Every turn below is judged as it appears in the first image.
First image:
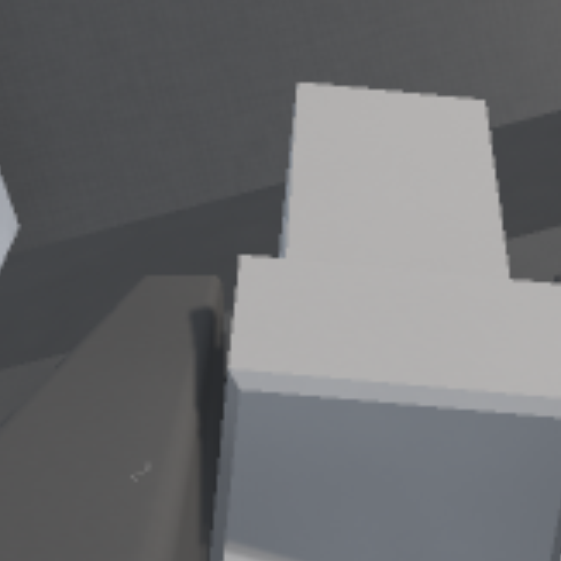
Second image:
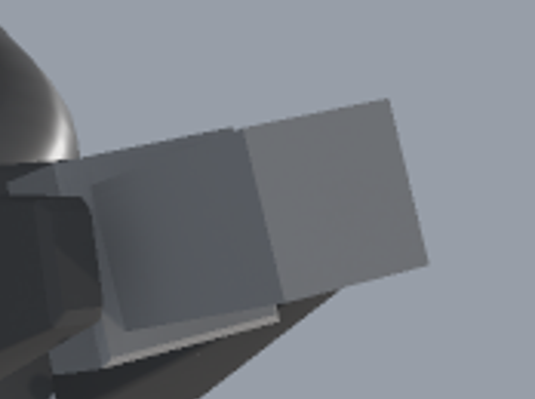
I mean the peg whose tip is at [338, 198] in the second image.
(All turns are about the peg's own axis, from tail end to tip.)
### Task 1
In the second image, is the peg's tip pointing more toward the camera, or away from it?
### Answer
Toward
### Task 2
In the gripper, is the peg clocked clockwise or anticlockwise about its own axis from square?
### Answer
Clockwise
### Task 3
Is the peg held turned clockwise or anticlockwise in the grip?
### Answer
Clockwise
